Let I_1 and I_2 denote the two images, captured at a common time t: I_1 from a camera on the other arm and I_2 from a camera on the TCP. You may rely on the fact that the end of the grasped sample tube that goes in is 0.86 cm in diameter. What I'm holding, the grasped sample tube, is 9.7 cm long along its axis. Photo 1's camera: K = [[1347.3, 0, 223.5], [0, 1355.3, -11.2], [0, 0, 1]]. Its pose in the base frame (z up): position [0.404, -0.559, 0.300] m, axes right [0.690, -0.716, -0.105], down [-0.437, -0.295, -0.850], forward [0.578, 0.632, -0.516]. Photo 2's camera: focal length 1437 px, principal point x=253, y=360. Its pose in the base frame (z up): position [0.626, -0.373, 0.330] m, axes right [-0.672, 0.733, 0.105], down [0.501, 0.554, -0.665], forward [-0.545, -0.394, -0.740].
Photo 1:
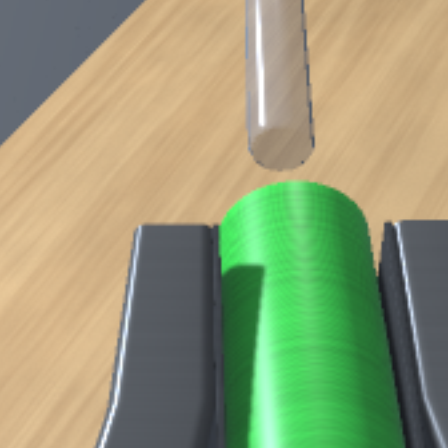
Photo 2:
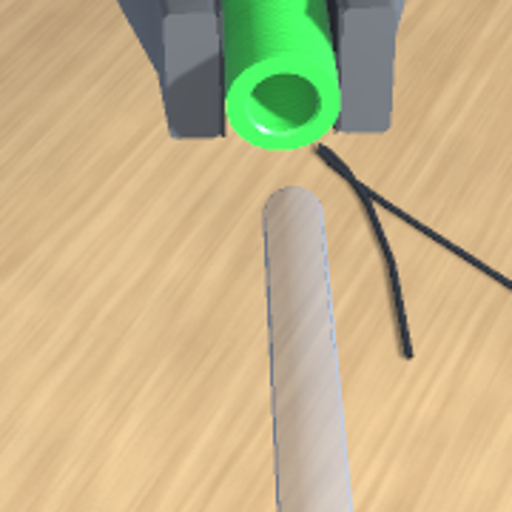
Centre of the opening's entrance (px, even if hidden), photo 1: x=293, y=239
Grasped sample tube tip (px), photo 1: x=281, y=149
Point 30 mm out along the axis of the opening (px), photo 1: x=278, y=81
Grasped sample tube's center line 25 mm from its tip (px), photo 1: x=275, y=25
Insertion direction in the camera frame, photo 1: [0.02, 0.54, -0.84]
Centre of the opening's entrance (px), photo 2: x=283, y=105
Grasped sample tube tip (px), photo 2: x=292, y=209
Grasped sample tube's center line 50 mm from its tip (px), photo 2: x=311, y=464
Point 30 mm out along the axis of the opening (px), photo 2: x=297, y=239
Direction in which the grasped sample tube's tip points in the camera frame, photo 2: [-0.02, -0.67, 0.74]
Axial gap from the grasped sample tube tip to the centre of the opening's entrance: 1.99 cm
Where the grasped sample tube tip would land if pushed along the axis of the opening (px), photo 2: x=283, y=122
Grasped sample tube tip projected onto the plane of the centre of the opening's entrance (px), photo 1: x=291, y=260
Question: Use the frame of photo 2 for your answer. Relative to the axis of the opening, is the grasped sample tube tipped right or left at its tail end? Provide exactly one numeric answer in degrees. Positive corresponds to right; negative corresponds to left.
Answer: -1.0
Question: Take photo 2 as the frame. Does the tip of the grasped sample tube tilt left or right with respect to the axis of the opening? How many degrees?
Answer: Right, 1.0°
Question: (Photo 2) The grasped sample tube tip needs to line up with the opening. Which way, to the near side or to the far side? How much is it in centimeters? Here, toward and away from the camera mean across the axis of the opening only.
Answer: Near side, 0.32 cm
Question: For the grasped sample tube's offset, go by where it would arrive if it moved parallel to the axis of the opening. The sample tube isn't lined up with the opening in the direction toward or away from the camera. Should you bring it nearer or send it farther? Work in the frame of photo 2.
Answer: Nearer
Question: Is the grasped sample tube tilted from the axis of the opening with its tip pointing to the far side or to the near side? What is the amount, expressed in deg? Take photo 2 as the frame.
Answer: Far side, 4.8°
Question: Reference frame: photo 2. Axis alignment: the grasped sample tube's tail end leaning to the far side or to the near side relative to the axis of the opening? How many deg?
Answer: Near side, 4.8°
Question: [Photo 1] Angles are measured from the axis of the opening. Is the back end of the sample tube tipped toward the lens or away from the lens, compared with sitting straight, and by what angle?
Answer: Toward the lens, 4.5°
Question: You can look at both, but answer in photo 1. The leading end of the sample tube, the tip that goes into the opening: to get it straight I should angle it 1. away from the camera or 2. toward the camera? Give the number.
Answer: 2
